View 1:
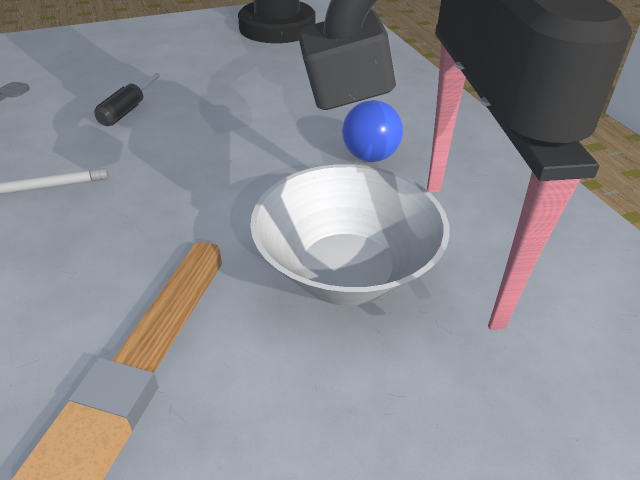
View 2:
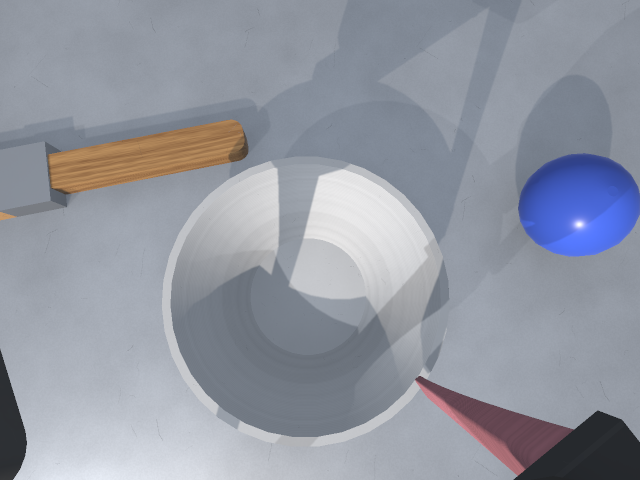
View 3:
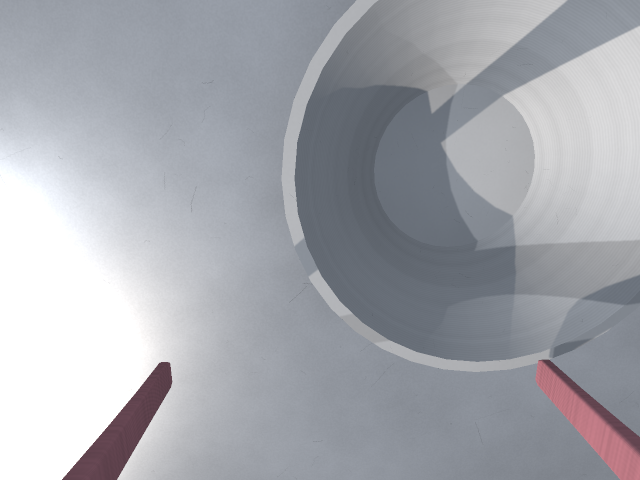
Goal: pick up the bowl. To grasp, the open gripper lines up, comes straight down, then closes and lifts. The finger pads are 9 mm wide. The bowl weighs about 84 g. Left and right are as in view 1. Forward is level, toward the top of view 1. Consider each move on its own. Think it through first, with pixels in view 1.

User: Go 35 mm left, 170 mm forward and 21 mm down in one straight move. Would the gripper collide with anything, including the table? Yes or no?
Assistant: Path of the gripper's tip: (460, 250) to (372, 125)
Height above the table: 45 mm to 24 mm
After 58 mm, a finger hits the bowl at (441, 253).
Answer: Yes

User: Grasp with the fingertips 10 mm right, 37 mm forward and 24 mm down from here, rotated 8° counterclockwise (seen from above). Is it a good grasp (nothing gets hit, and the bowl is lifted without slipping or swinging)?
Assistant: Open fingertips: (425, 189) and (500, 301)
Their height above the table: 21 mm
Way in: clear.
Between the pads: nothing. They close 6 mm to the side of it.
Answer: No.

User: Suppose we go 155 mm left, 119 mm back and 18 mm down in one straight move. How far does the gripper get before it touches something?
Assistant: Path of the gripper's tip: (460, 250) to (128, 477)
Height above the table: 45 mm to 27 mm
After 103 mm, a finger hits the bowl at (293, 273).
Answer: About 103 mm

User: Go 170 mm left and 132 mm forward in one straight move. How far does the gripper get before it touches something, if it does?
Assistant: Path of the gripper's tip: (460, 250) to (191, 125)
Height above the table: 45 mm to 45 mm
Nothing is in the way.
Answer: All the way

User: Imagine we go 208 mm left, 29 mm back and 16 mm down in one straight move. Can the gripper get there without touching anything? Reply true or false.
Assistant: Path of the gripper's tip: (460, 250) to (70, 307)
Height above the table: 45 mm to 30 mm
After 103 mm, a finger hits the bowl at (263, 213).
Answer: false
